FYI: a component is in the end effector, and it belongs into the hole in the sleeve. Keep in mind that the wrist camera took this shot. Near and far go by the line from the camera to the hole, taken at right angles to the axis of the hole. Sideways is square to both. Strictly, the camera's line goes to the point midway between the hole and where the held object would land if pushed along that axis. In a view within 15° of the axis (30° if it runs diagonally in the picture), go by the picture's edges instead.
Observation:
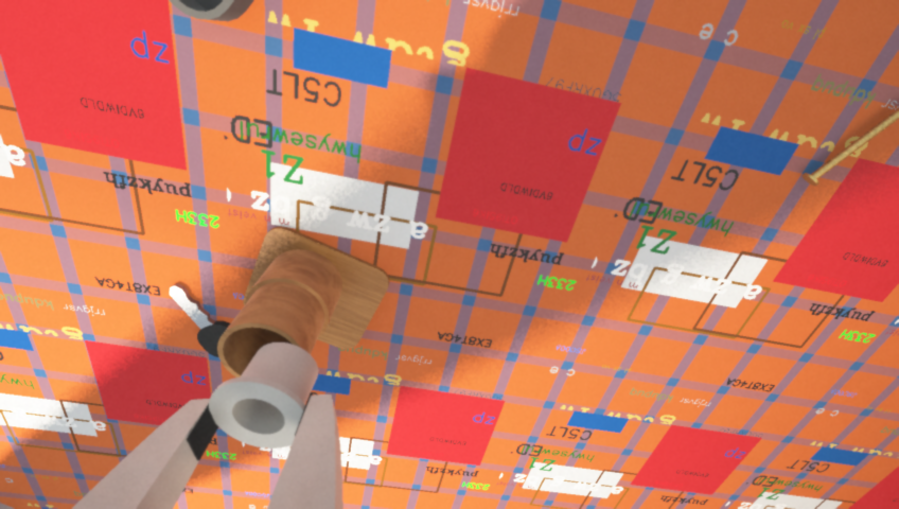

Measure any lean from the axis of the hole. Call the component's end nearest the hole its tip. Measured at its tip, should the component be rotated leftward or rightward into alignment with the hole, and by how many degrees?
Leftward, 2°
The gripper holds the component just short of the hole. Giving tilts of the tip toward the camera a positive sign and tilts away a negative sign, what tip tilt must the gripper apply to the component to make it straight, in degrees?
-2°
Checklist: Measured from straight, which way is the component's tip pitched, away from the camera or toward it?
The tip is pitched 2° toward the camera.
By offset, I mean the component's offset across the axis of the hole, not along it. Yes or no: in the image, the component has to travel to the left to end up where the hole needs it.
Yes
